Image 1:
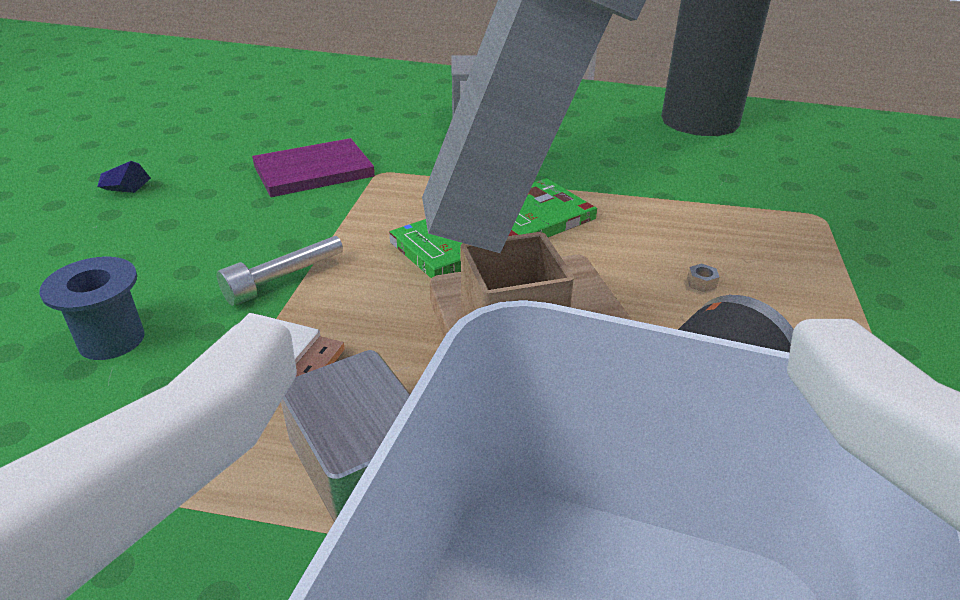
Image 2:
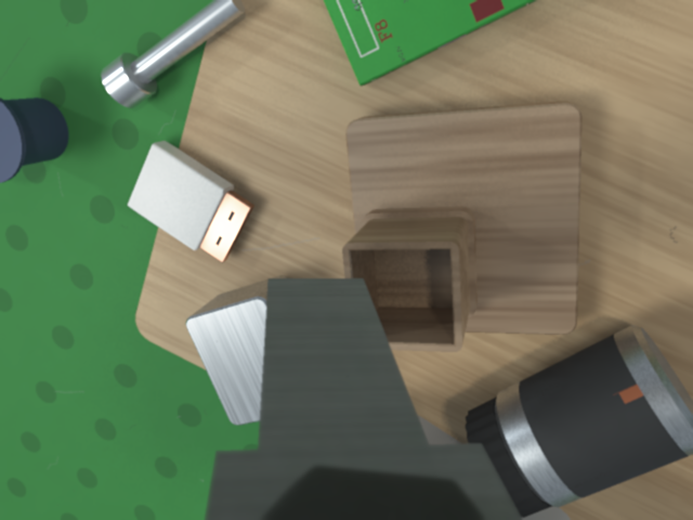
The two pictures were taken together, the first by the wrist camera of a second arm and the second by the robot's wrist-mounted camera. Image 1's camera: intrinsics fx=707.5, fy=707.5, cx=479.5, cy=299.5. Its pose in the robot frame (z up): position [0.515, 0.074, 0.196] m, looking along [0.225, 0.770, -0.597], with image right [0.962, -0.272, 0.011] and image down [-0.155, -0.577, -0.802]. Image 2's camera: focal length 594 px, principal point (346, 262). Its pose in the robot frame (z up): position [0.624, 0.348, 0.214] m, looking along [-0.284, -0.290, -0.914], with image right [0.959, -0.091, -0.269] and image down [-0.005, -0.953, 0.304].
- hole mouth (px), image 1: (515, 260)
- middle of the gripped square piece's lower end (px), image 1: (460, 224)
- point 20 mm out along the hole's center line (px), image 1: (517, 214)
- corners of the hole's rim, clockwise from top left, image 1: (466, 245), (539, 235), (567, 276), (488, 289)
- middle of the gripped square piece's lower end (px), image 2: (314, 322)
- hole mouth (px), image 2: (402, 297)
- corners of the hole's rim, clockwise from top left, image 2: (349, 250), (450, 249), (454, 344), (358, 341)
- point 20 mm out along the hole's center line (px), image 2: (388, 324)
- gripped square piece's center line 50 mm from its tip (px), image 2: (328, 421)
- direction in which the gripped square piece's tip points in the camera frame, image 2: [-0.10, -0.31, 0.95]
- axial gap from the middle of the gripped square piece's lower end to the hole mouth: 19 mm
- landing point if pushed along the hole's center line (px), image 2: (334, 298)
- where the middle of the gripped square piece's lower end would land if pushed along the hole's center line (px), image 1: (460, 269)
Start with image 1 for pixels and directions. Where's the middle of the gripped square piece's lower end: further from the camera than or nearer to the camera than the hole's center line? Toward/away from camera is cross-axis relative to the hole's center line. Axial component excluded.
nearer
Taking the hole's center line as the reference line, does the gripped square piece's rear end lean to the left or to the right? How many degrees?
right, 21.1 degrees
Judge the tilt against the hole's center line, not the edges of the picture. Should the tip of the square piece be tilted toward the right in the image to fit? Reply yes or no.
yes
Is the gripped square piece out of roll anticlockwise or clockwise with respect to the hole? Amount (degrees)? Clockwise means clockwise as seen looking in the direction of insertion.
clockwise, 7.8 degrees
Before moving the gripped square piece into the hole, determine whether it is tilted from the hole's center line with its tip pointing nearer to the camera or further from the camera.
nearer
